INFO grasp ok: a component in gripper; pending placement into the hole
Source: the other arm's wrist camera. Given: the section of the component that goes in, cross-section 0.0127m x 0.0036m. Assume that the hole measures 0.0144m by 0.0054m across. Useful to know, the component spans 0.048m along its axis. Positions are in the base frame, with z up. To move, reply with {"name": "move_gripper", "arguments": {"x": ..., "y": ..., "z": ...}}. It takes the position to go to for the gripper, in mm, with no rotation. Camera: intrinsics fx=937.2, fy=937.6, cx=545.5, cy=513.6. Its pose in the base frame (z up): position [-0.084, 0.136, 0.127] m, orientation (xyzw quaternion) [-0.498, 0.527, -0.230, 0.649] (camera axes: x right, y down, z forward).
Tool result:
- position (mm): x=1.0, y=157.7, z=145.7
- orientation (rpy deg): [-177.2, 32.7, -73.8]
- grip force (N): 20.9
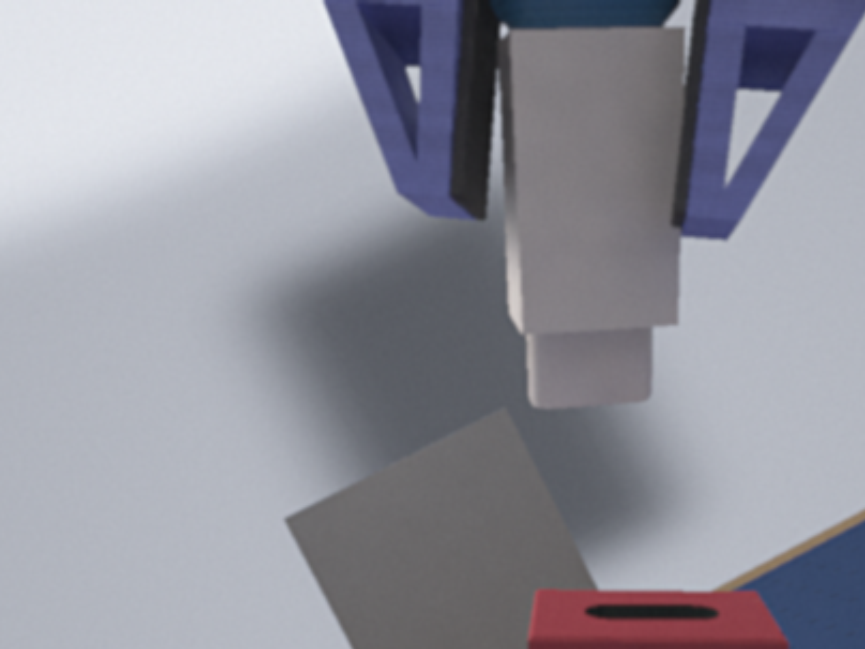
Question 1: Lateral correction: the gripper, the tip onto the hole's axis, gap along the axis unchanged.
{"name": "move_gripper", "arguments": {"x": 2.8, "y": 152.1, "z": 142.6}}
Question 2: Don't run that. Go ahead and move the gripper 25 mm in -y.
{"name": "move_gripper", "arguments": {"x": 1.0, "y": 132.7, "z": 145.7}}
